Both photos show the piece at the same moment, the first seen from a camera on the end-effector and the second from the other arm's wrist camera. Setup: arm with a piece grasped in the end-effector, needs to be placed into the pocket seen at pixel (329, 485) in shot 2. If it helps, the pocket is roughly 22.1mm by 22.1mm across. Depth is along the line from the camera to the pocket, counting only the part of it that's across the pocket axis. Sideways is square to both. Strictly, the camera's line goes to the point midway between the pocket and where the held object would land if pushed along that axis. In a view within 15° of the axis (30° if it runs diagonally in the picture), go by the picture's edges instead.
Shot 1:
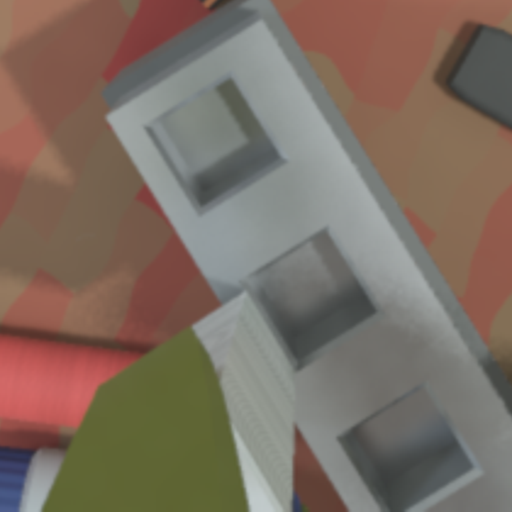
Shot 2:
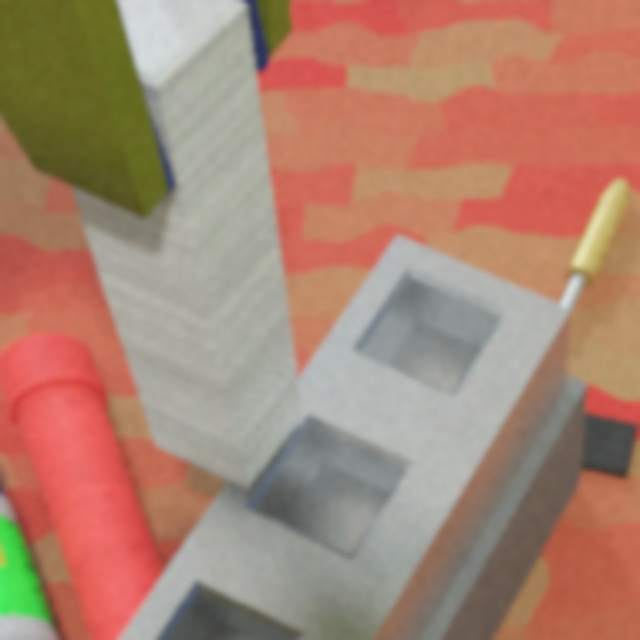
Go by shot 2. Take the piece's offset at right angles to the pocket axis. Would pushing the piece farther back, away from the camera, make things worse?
Yes
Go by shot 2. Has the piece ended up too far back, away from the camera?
Yes
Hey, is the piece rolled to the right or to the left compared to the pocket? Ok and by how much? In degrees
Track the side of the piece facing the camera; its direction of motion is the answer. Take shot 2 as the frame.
right, 1 deg
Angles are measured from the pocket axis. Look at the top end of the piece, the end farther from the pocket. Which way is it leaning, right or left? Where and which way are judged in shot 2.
Right
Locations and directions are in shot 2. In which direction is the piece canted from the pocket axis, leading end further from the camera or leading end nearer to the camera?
nearer
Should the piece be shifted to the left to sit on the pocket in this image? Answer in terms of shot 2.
No
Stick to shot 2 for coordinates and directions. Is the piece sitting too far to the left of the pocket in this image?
Yes
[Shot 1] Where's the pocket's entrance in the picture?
[312, 298]
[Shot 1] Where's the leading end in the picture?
[232, 354]
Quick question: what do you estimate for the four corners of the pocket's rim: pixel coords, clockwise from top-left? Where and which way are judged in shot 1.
[246, 282], [327, 232], [378, 314], [297, 364]
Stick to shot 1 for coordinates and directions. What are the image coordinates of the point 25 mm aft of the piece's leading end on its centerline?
[224, 384]
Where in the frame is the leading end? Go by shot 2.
[231, 434]
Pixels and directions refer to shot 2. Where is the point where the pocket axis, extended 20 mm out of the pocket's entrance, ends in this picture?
[311, 432]
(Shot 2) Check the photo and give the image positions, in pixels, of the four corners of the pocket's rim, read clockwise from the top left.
[310, 421], [404, 464], [349, 551], [253, 506]
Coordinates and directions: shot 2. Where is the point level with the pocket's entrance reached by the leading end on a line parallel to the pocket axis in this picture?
[235, 442]
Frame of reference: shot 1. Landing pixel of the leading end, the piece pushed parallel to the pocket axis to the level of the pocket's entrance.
[232, 349]
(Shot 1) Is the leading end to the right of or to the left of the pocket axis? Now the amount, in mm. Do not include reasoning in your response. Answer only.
left, 19.4 mm
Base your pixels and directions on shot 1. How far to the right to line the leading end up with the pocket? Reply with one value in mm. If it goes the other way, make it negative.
19.4
